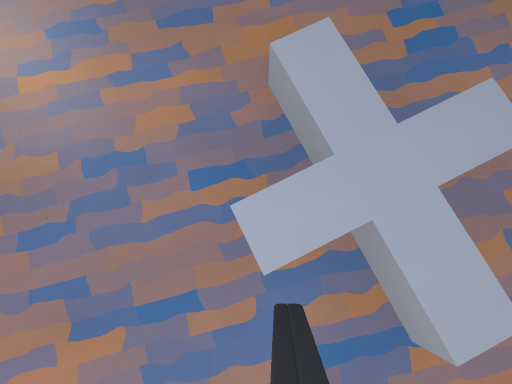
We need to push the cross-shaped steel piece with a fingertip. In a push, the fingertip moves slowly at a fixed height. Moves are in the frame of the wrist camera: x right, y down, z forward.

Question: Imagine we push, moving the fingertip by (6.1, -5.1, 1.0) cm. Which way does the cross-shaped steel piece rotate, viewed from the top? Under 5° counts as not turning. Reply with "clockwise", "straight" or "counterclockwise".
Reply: counterclockwise
